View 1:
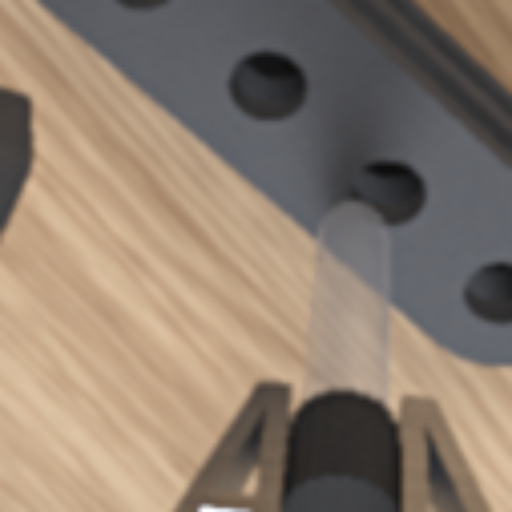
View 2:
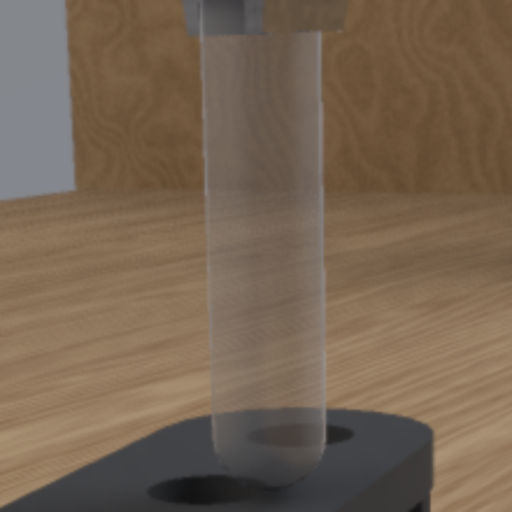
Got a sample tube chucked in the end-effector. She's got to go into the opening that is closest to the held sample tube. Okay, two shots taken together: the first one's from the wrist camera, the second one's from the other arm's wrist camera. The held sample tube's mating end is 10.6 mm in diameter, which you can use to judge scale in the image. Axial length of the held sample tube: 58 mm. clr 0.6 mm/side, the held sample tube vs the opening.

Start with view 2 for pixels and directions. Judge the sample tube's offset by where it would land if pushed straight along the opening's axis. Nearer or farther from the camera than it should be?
nearer

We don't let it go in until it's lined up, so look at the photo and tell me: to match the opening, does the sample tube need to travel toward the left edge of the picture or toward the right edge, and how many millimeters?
Toward the left edge, 6 mm

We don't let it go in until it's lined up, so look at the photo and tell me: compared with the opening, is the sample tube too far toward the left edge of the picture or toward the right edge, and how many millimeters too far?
Toward the right edge, 6 mm

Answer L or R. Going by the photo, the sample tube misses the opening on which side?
R
